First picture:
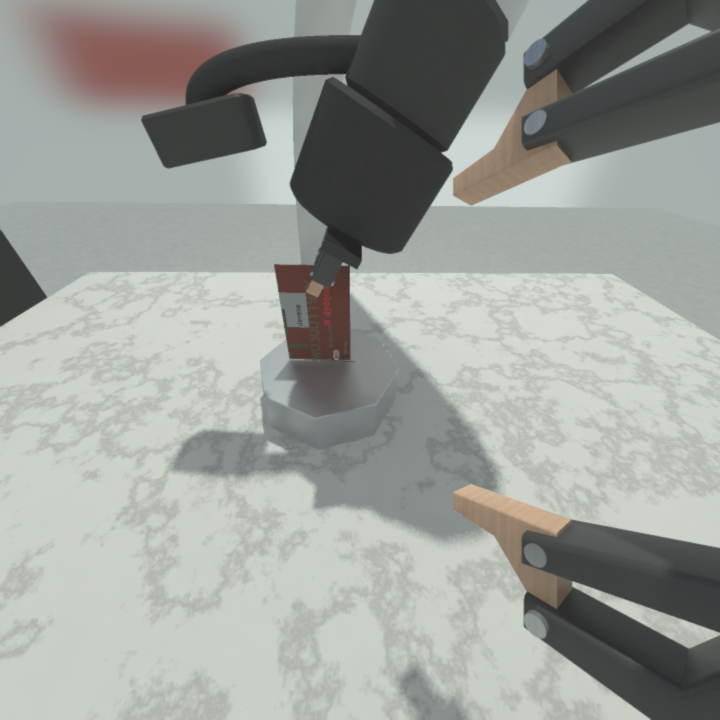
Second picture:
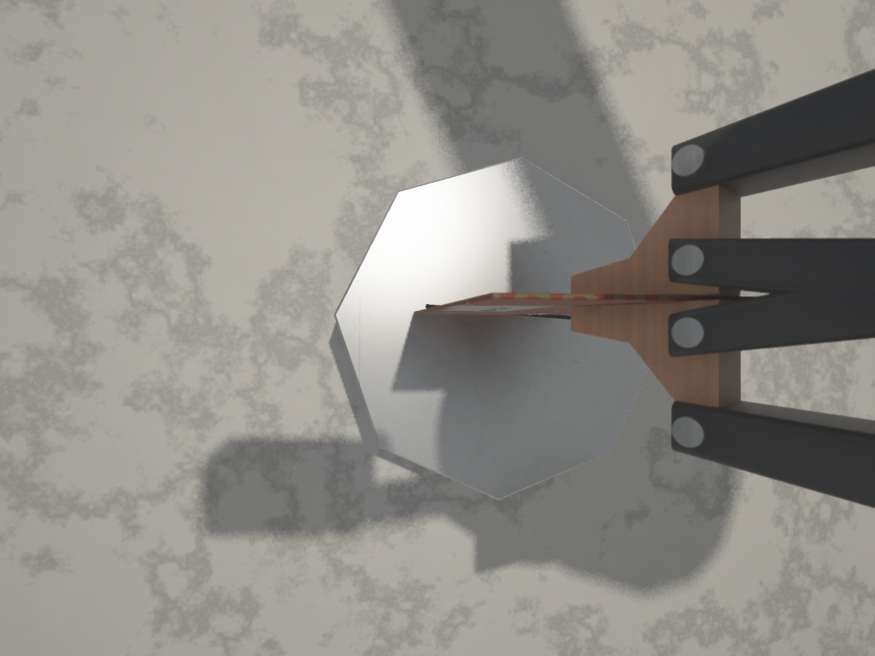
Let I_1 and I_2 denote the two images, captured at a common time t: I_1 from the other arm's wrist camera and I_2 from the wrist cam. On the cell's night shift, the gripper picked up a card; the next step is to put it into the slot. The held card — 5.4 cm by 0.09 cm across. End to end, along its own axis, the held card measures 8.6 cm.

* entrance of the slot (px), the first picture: (325, 360)
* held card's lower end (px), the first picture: (319, 359)
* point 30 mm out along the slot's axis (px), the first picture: (323, 331)
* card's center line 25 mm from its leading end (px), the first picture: (317, 336)
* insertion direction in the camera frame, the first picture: [-0.02, 0.78, 0.63]
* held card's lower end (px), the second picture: (490, 313)
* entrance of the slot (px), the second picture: (501, 312)
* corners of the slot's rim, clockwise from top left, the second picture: (428, 304), (569, 315), (569, 319), (428, 308)
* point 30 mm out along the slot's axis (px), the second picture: (535, 308)
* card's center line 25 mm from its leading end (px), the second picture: (516, 310)
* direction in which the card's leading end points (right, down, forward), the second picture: [-0.19, 0.00, 0.98]
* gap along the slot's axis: 1.1 mm
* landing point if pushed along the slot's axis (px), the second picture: (489, 313)
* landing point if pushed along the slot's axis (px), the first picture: (320, 360)
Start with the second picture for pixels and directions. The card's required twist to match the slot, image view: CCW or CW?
CW
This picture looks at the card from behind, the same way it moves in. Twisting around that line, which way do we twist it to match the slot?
Clockwise.
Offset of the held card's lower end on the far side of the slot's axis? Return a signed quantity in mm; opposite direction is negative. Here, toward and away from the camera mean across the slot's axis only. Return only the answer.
-4.4
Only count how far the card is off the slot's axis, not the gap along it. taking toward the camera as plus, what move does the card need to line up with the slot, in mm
-4.4 mm
